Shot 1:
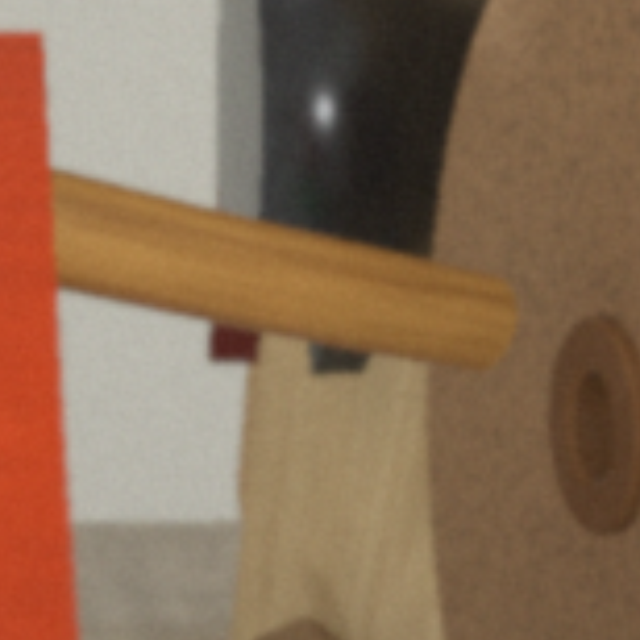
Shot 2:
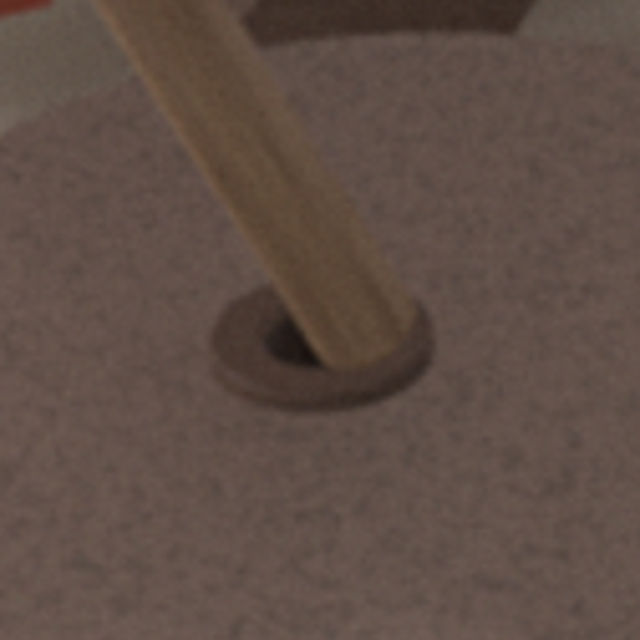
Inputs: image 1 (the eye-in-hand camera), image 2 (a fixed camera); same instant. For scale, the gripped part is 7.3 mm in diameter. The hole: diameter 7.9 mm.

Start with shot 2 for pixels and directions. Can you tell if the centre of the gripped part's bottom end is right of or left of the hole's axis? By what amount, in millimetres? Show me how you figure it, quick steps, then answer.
Tip at (370, 334), hole at (320, 331)
Gap along the axis ≈ 5.4 mm
Pushed straight in, it lands at (374, 402)
Its miss has a component of 49.6 px right
Scale that way ≈ 14.42 px/mm
Offset = 49.6 / 14.42 = 3.4 mm
So: 3.4 mm right
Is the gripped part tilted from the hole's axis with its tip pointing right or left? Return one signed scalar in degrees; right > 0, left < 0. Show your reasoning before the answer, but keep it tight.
Tip at (370, 334)
20 mm back along its center line: (236, 121)
If it were straight, that would be at (355, 76)
The difference has a component of 121.4 px left
At about 15.12 px/mm, that's 121.4 / 15.12 = 8.0 mm
Its rear end leans asin(8.0 / 20) = 24° that way, so its tip points right
So: 24
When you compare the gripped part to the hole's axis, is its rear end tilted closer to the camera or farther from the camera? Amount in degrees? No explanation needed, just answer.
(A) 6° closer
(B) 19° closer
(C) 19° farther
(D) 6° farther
A
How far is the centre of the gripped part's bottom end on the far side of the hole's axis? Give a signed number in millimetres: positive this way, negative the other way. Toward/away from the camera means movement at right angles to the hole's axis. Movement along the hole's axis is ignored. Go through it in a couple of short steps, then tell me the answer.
Shot 2: tip at (370, 334), hole at (320, 331)
Shot 1: tip at (489, 324), hole at (587, 426)
Let g be the gap along the axis, d the offset away from shot 2's camera, and s the offset to the right in shot 2
s ≈ 3.4 mm
In shot 2 it looks -0.4 mm out along the axis: 0.84 g + 0.54 d = -0.4
In shot 1 it looks -8.5 mm across the axis (down is positive): 0.99 d + 0.15 s = -8.5
Solving: g = 5.4 mm, d = -9.1 mm
So: -9.1
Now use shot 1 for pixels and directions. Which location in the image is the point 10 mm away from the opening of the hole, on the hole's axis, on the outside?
(456, 439)
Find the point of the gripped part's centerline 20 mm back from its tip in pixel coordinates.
(262, 277)
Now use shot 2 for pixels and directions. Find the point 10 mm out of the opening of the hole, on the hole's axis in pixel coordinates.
(312, 208)
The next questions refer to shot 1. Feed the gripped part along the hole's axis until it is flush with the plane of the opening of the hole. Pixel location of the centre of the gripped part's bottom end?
(555, 319)
